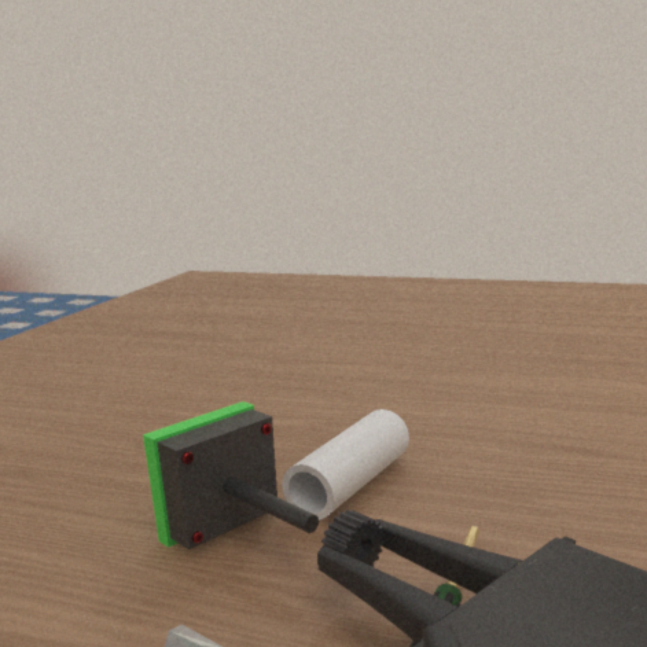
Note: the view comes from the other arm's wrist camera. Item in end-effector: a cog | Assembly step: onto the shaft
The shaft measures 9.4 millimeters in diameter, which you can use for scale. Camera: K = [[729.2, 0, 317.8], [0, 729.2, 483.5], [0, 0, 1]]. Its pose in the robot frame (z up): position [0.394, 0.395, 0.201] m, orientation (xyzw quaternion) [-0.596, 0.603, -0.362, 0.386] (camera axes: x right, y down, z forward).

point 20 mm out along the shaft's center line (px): [342, 538]
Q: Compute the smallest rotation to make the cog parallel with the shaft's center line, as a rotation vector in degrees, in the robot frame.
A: [0, 0, 0]
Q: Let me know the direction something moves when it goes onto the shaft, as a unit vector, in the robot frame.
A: [0.71, 0.70, 0.00]
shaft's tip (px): [312, 524]
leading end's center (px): [342, 538]
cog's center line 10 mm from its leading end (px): [358, 546]
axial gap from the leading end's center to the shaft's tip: 0.0200 m
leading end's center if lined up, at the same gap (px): [342, 538]
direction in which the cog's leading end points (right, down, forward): [-0.70, -0.29, 0.65]
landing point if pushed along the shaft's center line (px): [311, 524]
